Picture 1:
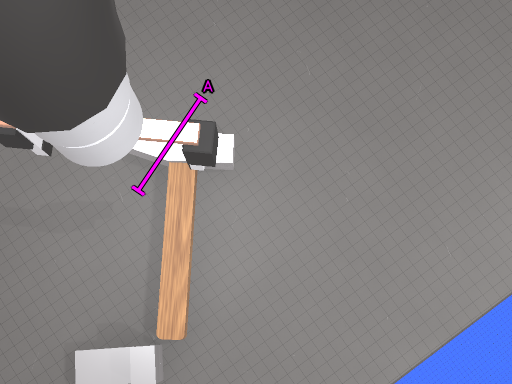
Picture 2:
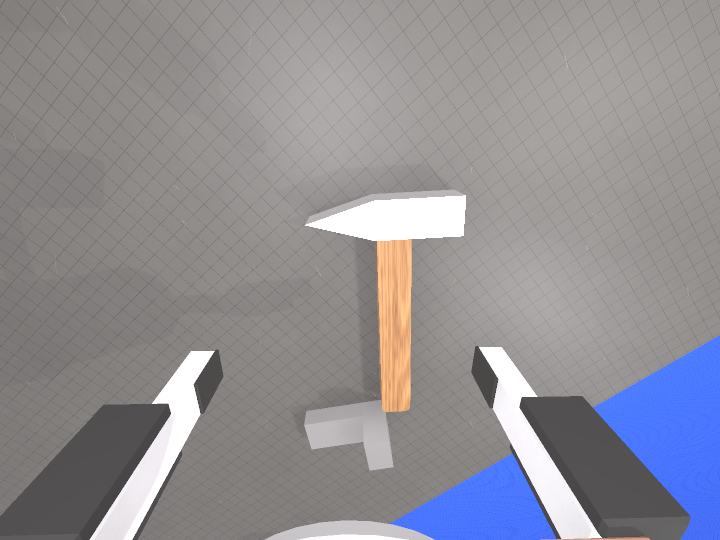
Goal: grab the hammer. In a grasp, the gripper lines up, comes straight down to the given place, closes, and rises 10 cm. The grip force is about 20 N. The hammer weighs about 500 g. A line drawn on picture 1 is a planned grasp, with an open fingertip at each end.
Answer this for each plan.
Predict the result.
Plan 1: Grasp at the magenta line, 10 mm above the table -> It's held firmly, and lifts cleanly.
